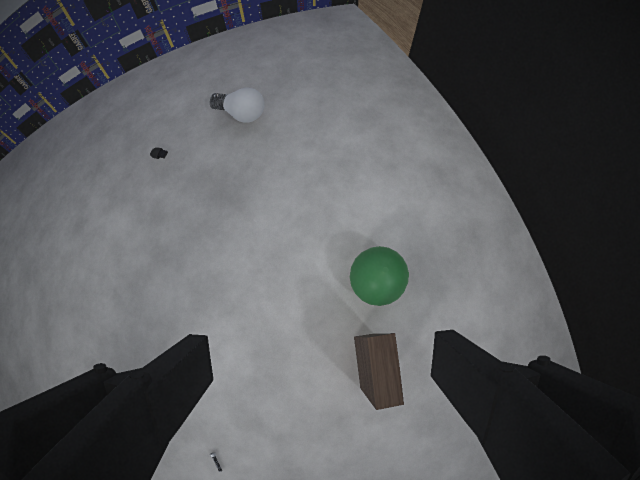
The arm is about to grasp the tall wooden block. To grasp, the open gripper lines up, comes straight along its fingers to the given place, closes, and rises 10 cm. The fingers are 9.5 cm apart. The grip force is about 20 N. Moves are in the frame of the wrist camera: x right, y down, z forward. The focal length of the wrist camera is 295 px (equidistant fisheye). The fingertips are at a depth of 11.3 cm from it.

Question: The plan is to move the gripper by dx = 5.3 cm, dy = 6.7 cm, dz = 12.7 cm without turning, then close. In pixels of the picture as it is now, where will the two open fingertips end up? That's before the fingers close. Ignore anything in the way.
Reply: [327, 373] and [430, 366]

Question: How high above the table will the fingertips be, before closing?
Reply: 6.9 cm

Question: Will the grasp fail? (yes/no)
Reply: no

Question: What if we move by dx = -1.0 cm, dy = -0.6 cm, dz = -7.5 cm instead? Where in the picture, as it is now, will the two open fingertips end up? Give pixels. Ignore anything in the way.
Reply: [68, 439] and [510, 459]

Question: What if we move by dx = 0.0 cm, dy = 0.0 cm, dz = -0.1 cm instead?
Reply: [210, 360] and [434, 356]
